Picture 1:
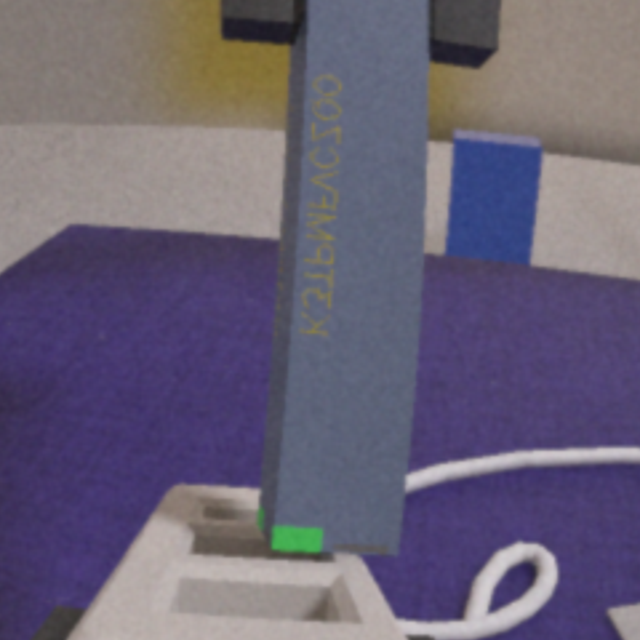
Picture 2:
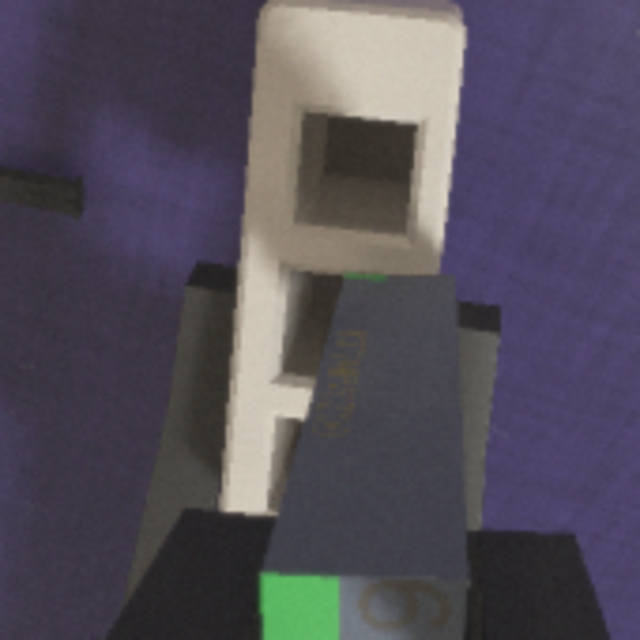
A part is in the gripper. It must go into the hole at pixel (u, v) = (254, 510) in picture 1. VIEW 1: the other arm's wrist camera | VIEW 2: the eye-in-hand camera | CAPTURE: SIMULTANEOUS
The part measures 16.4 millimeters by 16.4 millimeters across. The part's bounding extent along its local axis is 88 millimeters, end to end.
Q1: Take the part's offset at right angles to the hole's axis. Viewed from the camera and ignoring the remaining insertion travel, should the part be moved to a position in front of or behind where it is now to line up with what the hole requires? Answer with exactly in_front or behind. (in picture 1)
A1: behind
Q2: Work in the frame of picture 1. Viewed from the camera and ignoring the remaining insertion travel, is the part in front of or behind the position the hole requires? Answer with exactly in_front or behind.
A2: in_front
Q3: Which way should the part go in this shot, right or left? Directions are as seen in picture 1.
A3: It should go left.
